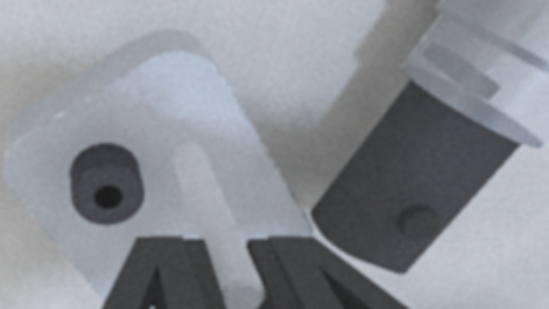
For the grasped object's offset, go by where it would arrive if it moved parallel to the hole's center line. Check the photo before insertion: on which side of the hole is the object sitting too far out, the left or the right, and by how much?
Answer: The right, 12 mm
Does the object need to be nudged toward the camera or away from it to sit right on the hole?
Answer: Away from it
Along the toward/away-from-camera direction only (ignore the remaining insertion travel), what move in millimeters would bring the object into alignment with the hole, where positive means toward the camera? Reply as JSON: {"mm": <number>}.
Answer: {"mm": -10}
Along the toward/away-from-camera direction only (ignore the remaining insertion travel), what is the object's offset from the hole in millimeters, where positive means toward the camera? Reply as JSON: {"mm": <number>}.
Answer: {"mm": 10}
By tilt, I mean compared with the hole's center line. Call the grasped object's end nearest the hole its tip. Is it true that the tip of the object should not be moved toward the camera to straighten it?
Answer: No
